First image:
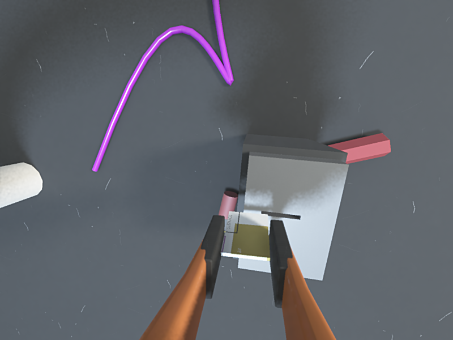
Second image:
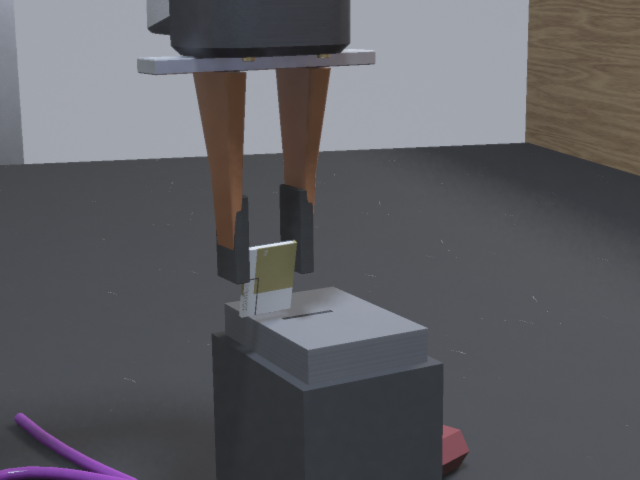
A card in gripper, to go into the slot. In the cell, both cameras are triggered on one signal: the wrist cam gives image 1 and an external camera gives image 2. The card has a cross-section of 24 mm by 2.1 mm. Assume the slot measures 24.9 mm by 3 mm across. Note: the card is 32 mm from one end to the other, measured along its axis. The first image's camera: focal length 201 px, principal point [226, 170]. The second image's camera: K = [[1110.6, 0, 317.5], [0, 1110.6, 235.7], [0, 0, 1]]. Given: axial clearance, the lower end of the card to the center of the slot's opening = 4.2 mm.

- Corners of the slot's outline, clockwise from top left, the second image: [281, 318], [330, 310], [333, 311], [284, 319]
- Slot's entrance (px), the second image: [307, 314]
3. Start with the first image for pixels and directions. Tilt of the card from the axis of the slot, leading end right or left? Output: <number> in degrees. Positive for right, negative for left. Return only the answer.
3.4
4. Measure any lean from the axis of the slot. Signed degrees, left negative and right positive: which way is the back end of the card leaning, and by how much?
-3.4°
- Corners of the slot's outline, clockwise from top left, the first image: [261, 210], [301, 215], [300, 219], [260, 215]
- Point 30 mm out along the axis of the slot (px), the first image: [288, 243]
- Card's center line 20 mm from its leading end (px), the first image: [246, 238]
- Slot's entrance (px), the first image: [280, 215]
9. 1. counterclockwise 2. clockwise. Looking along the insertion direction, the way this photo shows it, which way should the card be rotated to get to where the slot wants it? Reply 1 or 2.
2
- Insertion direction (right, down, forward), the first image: [0.12, -0.24, 0.96]
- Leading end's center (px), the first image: [248, 213]
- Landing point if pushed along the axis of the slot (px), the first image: [248, 211]
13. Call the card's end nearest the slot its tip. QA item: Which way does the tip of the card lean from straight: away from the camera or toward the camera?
The tip leans 13.5° toward the camera.
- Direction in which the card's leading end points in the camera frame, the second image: [-0.10, 0.91, 0.41]
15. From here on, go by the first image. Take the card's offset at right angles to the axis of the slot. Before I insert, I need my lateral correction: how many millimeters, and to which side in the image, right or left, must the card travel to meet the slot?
20.1 mm, right
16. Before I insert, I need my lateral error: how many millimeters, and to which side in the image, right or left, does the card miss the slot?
20.1 mm, left
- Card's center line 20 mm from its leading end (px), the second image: [268, 270]
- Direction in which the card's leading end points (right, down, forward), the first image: [0.14, -0.47, 0.87]
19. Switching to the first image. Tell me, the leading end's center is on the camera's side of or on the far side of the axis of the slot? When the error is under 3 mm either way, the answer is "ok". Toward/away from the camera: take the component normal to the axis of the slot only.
Camera's side
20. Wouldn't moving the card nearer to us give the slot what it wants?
No
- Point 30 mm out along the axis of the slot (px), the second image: [306, 248]
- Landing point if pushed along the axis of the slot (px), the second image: [265, 321]
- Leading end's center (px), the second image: [264, 312]
